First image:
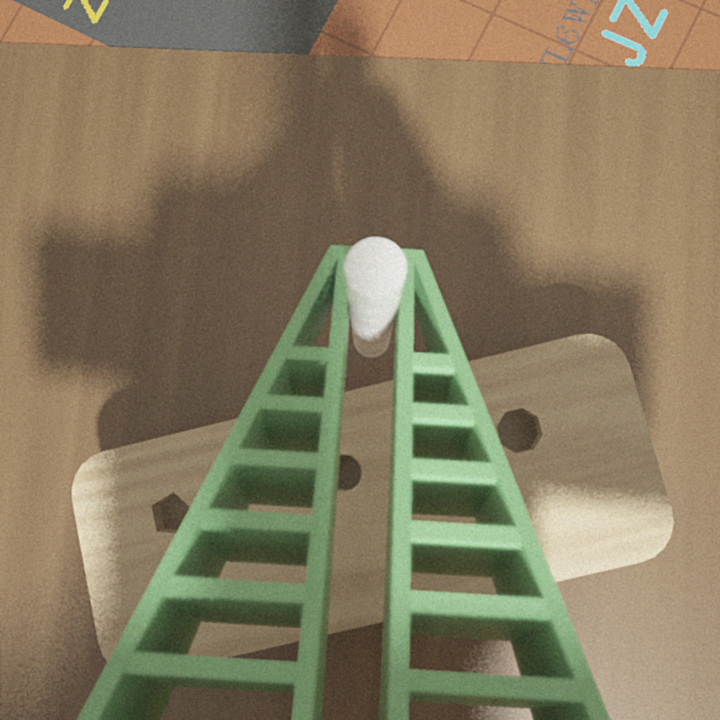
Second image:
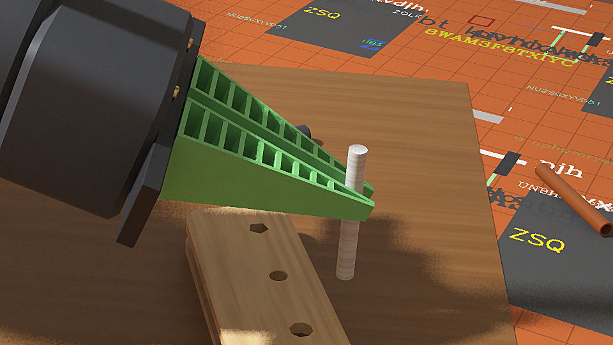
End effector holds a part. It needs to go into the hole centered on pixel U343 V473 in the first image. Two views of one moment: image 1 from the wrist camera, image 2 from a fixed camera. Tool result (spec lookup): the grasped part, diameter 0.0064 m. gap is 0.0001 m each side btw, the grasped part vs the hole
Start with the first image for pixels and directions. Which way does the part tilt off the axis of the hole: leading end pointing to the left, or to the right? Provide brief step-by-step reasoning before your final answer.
Leading end at (371, 339)
50 mm back along its center line: (375, 275)
If it were straight, that would be at (346, 274)
The difference has a component of 29.1 px to the right
At about 9.24 px/mm, that's 29.1 / 9.24 = 3.1 mm
Its tail end leans asin(3.1 / 50) = 4° that way, so its leading end points to the left
Final answer: Left
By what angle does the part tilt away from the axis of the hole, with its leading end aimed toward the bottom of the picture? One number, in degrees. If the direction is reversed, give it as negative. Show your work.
Leading end at (371, 339)
50 mm back along its center line: (375, 275)
If it were straight, that would be at (346, 274)
The difference has a component of 0.9 px toward the bottom of the picture
At about 9.08 px/mm, that's 0.9 / 9.08 = 0.1 mm
Its tail end leans asin(0.1 / 50) = 0° that way
Final answer: 0
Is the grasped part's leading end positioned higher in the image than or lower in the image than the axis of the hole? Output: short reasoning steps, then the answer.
Leading end at (371, 339), hole at (343, 473)
Gap along the axis ≈ 5.2 mm
Pushed straight in, it lands at (373, 343)
Its miss has a component of 129.2 px toward the top of the picture
Scale that way ≈ 5.42 px/mm
Offset = 129.2 / 5.42 = 23.8 mm
Final answer: Higher
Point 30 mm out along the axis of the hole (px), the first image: (323, 483)
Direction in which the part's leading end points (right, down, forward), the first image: [0.01, 0.11, 0.99]
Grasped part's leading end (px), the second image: (344, 274)
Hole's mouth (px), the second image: (278, 275)
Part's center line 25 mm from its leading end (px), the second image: (350, 218)
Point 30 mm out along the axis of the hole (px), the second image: (282, 205)
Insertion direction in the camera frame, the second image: [-0.07, 0.87, 0.48]
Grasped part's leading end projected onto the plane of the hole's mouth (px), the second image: (343, 286)
